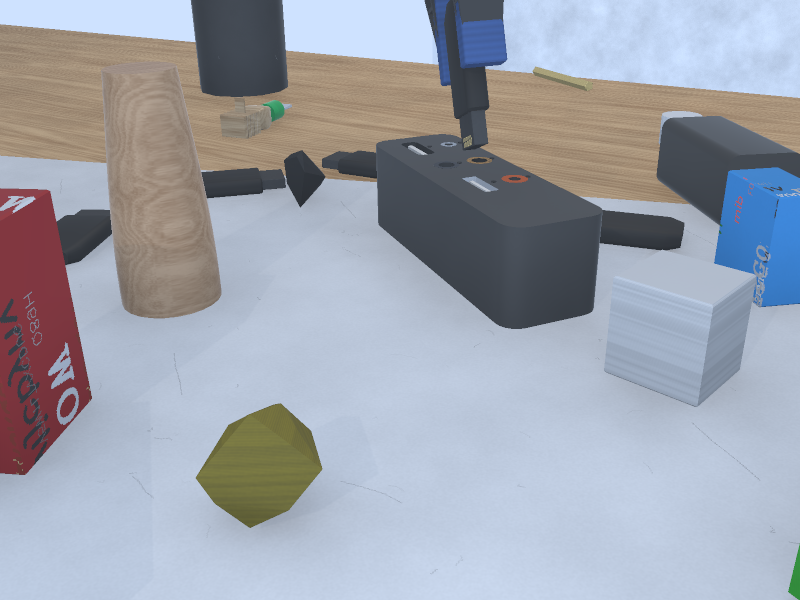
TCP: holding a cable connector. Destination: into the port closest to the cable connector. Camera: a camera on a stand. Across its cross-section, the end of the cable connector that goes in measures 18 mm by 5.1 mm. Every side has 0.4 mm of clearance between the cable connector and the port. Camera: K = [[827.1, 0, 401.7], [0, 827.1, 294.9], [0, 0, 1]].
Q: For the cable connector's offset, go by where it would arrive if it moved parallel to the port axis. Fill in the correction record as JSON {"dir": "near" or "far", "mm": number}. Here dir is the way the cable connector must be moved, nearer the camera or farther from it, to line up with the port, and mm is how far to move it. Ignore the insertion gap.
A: {"dir": "far", "mm": 3.7}
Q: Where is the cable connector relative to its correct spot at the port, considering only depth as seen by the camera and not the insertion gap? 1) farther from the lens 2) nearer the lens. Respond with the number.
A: 2
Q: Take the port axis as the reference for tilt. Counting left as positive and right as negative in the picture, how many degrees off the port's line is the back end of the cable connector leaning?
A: 8°
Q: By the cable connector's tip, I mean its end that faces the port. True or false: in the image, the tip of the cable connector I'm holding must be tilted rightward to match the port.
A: False
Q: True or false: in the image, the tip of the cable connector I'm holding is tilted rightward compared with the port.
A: True
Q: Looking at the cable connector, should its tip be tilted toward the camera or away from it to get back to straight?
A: away
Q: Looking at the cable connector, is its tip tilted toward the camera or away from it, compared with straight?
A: toward
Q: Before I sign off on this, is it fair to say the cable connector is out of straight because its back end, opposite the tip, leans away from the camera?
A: Yes
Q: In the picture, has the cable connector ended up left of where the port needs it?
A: Yes
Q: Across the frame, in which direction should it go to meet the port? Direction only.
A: right
